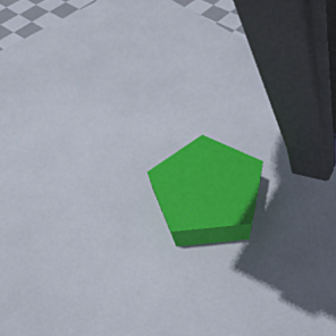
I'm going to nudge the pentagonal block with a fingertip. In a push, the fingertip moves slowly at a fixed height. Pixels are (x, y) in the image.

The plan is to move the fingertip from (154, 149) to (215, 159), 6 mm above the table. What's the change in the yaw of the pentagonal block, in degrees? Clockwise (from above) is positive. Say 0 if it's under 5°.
29
